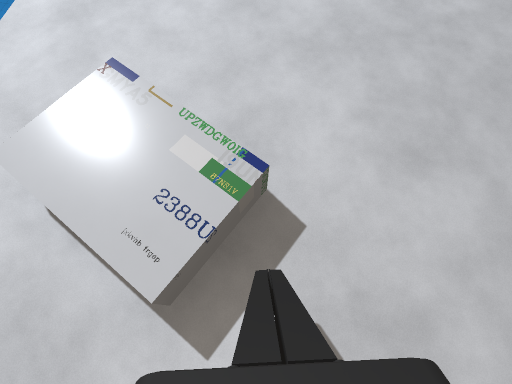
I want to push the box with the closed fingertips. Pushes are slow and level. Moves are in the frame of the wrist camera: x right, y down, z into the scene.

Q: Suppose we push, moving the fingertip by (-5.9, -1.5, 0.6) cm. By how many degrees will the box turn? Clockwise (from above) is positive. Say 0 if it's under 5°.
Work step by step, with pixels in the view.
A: The push goes from (268, 273) to (172, 246).
In the view, it goes mostly left.
The center of mass is at (139, 172). Projected to the push's height, it's at (131, 163).
The push's line passes below the center of mass.
Pushing left, below the center of mass, turns it clockwise.
Answer: 8

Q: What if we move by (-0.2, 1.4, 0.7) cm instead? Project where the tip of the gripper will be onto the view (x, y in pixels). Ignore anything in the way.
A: (265, 293)

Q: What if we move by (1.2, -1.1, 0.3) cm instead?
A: (286, 253)

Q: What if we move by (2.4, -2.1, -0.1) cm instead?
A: (308, 239)

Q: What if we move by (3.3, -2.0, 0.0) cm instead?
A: (323, 240)

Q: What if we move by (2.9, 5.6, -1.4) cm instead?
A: (321, 381)
